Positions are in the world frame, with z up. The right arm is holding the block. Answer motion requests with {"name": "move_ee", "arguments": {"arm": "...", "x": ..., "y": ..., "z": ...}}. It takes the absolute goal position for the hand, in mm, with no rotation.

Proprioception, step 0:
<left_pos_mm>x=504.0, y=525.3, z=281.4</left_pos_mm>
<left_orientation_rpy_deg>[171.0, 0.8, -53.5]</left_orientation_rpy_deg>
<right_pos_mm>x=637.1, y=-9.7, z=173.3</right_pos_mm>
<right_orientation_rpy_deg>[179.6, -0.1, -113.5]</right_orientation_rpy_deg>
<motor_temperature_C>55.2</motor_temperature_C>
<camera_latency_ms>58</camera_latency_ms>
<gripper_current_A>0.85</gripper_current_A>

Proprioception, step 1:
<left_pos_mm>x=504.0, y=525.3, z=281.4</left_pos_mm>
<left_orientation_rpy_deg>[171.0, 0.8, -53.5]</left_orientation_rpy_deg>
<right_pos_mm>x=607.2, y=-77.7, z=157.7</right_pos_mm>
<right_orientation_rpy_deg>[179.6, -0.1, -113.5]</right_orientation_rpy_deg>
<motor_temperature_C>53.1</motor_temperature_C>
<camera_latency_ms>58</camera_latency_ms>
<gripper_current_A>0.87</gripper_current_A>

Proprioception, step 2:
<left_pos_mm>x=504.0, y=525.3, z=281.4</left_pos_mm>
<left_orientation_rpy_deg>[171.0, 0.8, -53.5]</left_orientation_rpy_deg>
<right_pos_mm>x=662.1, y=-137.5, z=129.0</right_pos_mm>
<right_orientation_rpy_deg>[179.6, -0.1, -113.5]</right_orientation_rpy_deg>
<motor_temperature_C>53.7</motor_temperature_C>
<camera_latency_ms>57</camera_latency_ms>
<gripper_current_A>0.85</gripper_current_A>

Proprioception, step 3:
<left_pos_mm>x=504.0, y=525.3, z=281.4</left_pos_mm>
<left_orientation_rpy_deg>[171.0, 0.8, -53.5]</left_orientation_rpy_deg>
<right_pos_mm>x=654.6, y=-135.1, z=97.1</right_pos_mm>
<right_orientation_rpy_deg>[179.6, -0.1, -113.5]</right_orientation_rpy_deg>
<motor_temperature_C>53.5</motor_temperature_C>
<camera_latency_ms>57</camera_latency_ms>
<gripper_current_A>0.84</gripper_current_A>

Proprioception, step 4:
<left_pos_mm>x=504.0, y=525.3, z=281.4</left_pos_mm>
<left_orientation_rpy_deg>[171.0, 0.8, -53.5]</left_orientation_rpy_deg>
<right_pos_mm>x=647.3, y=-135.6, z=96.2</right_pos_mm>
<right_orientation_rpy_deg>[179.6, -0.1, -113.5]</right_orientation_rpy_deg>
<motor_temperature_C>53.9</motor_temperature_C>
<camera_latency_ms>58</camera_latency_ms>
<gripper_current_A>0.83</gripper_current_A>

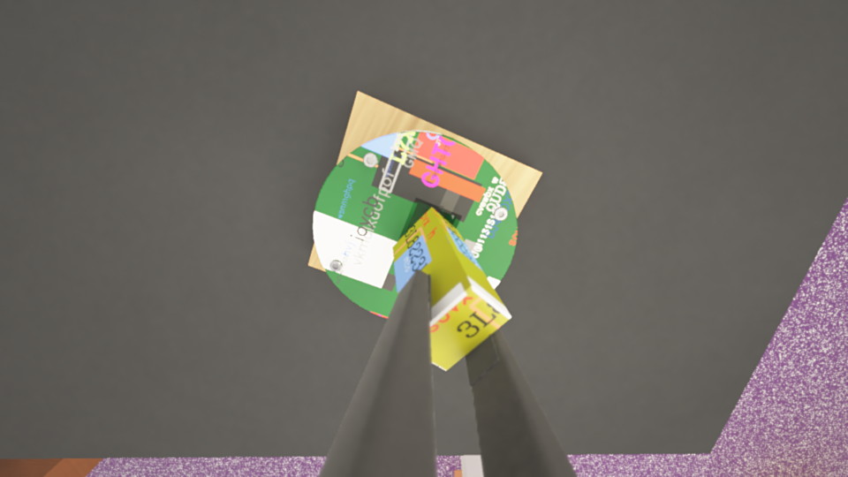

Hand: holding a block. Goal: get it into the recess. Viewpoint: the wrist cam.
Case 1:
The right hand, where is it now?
x=647.3, y=-135.6, z=96.2
